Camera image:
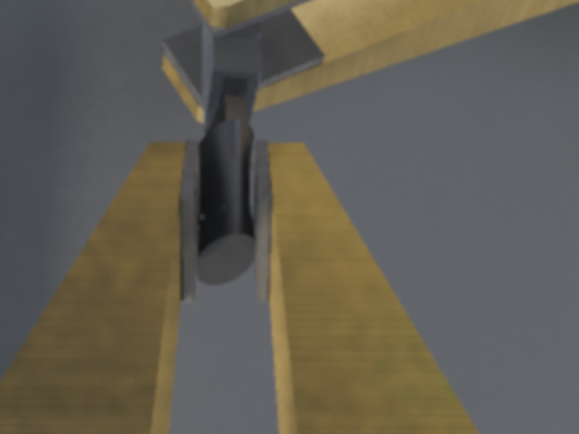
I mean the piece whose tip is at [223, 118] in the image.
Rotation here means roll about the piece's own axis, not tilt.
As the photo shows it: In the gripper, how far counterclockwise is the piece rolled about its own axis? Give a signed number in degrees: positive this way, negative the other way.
-16.1
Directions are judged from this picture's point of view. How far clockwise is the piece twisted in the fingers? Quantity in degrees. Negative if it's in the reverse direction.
+16.1
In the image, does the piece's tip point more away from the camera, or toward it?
away
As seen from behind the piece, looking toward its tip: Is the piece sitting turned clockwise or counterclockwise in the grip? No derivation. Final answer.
clockwise
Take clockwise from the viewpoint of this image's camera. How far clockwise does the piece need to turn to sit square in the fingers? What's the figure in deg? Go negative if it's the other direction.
-16.1
